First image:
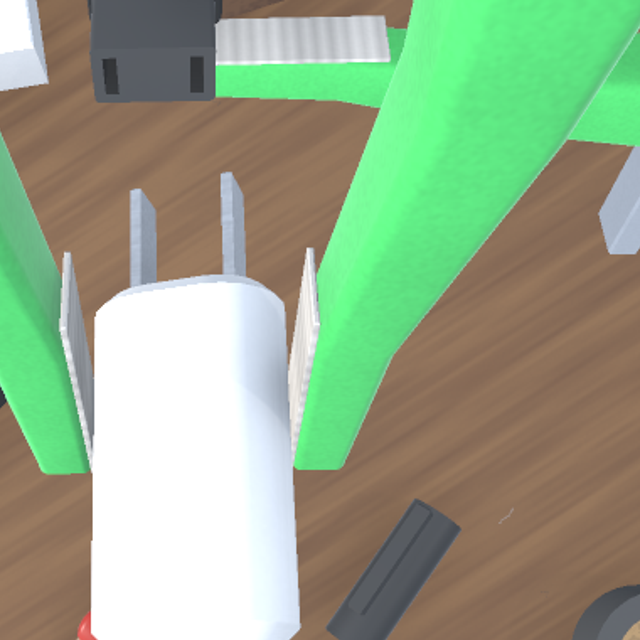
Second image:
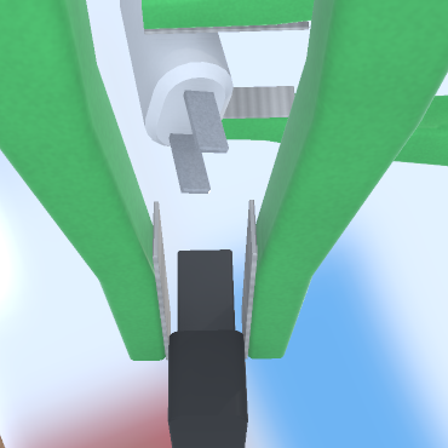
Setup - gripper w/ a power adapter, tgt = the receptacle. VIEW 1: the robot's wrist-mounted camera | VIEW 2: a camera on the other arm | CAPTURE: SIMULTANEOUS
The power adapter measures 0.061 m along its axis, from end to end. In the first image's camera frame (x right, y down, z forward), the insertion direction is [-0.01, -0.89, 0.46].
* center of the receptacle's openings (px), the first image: [153, 75]
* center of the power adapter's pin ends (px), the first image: [187, 190]
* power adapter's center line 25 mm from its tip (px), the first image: [190, 361]
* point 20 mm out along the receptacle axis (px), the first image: [153, 180]
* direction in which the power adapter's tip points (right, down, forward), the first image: [-0.01, -0.95, 0.30]
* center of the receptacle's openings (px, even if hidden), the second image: [205, 275]
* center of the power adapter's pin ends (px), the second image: [204, 172]
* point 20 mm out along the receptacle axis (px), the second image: [203, 194]
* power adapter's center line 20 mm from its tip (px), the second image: [187, 102]
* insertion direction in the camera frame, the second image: [0.00, 0.87, -0.49]
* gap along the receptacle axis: 22.1 mm
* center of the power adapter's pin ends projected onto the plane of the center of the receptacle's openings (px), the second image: [206, 262]
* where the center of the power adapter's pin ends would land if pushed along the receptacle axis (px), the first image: [185, 73]
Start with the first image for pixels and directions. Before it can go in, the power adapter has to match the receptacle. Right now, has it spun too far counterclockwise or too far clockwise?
counterclockwise
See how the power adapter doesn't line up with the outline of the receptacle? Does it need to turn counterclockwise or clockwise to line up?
clockwise
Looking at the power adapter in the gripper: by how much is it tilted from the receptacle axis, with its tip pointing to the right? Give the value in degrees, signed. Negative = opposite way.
0
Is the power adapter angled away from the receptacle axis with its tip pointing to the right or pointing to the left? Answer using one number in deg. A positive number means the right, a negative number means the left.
0
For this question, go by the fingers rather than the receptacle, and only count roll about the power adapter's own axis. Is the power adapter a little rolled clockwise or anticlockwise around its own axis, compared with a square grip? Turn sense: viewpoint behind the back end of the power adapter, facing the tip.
anticlockwise
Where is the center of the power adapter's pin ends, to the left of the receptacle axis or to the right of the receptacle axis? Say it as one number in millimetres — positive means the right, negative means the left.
4.6
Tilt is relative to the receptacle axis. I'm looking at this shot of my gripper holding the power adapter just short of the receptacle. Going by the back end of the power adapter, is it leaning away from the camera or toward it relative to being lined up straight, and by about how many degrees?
Away from the camera, 10°
